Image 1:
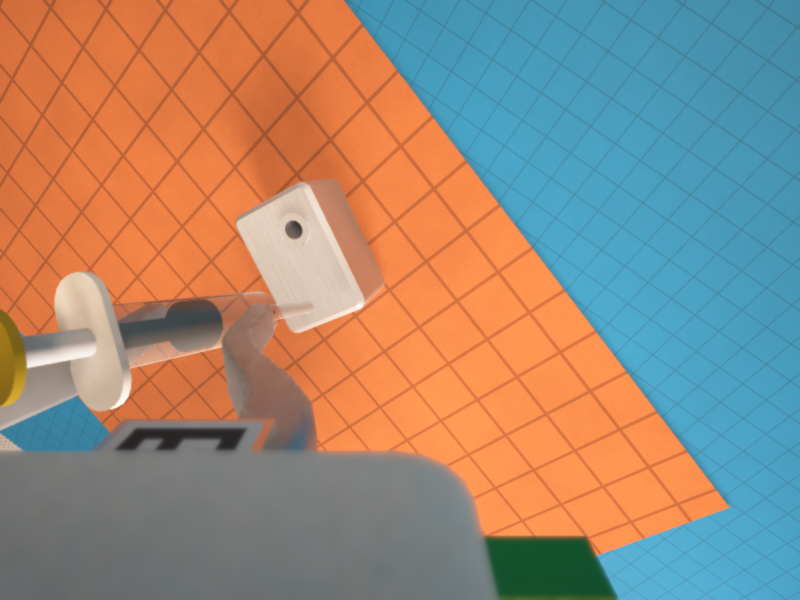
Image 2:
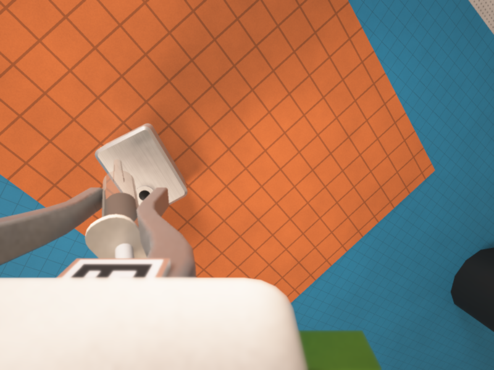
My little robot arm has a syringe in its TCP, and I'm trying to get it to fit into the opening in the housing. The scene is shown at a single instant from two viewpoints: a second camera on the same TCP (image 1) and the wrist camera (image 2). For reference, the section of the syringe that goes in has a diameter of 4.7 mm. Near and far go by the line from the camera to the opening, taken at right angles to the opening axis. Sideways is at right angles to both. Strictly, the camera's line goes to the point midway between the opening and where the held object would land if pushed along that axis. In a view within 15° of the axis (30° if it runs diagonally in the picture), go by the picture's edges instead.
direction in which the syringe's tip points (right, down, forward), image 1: [0.40, -0.08, 0.91]
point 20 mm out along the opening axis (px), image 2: (141, 207)
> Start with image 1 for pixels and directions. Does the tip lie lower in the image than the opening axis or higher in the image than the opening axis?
lower
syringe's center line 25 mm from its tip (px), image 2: (119, 184)
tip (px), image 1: (308, 306)
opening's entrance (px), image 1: (293, 229)
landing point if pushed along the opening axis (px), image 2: (121, 158)
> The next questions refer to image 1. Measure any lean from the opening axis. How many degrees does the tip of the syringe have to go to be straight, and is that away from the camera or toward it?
2°, away from the camera
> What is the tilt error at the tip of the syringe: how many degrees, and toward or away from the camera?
2° toward the camera
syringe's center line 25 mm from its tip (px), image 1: (256, 315)
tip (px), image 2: (117, 162)
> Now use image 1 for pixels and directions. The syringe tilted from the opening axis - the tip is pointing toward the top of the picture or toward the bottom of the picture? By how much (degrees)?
down, 15°
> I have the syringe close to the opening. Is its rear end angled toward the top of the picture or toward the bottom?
Top
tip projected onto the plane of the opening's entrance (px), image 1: (324, 295)
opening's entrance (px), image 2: (144, 195)
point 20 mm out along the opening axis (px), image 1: (262, 240)
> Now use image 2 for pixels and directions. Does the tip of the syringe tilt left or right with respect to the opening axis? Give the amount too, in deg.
left, 13°
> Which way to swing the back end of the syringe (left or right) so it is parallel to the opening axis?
left
